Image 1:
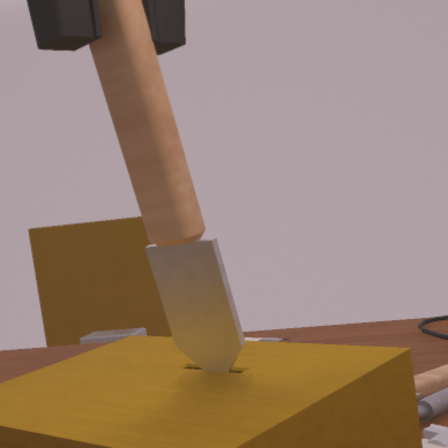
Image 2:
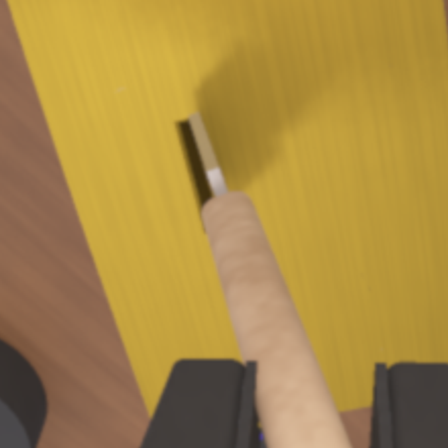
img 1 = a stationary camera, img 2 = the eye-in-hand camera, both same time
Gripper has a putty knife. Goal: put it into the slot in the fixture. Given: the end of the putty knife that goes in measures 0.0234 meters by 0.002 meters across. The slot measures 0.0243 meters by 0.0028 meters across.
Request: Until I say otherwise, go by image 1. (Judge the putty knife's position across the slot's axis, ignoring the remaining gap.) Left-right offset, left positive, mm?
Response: -1.3 mm
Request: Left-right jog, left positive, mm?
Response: 1.3 mm
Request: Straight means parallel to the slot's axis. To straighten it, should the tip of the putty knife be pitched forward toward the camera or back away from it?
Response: The tip should be pitched forward toward the camera.
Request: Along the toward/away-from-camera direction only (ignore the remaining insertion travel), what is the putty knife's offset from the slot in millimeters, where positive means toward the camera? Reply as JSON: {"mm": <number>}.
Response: {"mm": 5.4}
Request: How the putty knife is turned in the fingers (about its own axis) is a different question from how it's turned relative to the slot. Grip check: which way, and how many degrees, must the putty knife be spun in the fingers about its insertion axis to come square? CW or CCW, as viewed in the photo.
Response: CW 16°
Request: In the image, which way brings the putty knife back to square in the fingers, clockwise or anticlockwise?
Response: clockwise
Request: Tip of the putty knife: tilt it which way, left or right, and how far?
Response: 6° to the left
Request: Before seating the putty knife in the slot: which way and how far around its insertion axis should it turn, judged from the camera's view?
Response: clockwise 5°
